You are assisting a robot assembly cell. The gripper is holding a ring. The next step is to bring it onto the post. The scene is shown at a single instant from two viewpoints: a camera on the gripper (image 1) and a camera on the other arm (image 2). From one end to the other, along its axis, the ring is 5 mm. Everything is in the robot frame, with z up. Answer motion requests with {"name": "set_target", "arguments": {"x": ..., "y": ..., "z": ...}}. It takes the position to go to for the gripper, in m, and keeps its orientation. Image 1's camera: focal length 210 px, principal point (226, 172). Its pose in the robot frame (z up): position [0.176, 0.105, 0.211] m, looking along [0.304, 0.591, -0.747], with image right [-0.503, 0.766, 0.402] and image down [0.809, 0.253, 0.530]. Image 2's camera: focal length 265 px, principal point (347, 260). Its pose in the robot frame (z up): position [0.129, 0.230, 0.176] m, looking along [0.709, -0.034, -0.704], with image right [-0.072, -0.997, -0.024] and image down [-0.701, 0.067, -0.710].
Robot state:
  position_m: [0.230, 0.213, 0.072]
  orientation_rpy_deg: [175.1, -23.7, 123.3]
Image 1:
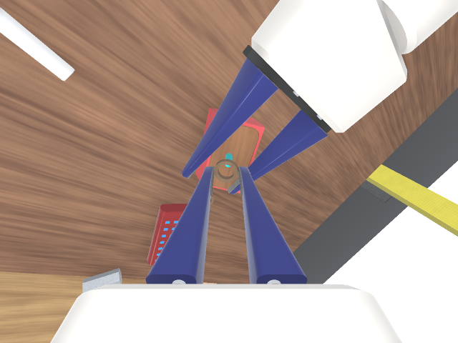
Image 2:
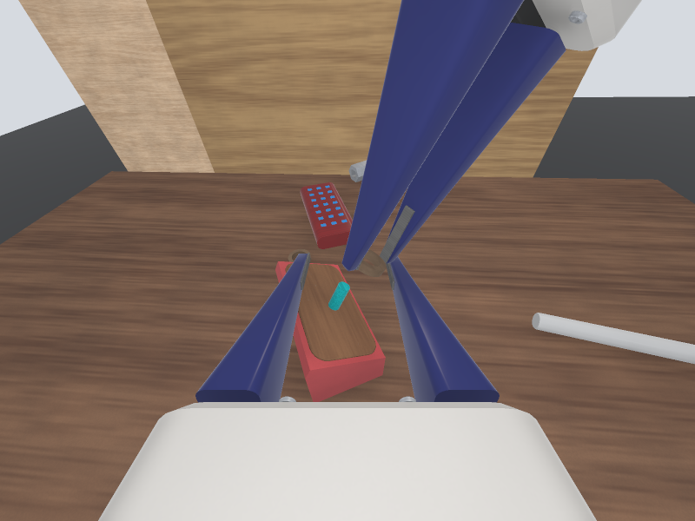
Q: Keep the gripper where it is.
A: {"name": "set_target", "arguments": {"x": 0.230, "y": 0.213, "z": 0.072}}
